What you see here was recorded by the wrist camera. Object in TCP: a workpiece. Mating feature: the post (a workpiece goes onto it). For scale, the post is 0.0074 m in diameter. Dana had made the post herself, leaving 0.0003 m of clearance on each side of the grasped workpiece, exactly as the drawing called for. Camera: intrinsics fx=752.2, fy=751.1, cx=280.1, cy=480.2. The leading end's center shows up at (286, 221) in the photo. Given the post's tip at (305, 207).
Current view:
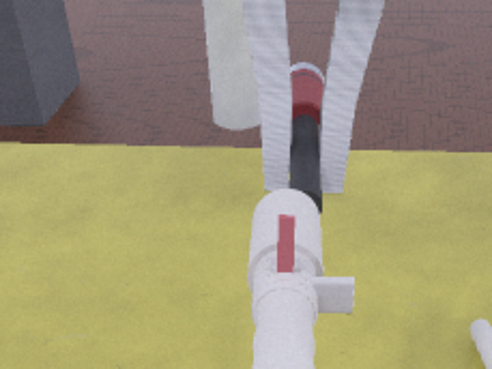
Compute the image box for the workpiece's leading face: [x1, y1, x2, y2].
[253, 188, 320, 253]

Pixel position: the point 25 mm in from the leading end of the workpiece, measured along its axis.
(285, 278)

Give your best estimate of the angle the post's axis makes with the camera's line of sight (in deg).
23

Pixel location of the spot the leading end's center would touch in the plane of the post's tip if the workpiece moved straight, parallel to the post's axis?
(286, 205)

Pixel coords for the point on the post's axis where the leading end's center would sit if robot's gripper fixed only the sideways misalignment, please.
(306, 223)

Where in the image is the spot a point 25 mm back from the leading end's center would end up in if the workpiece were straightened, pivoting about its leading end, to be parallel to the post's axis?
(285, 278)

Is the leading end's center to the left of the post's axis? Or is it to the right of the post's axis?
left

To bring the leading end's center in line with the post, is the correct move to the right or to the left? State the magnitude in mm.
4 mm right

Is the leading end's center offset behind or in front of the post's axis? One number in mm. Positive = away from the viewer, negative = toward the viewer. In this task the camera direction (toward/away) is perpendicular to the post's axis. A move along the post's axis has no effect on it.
0
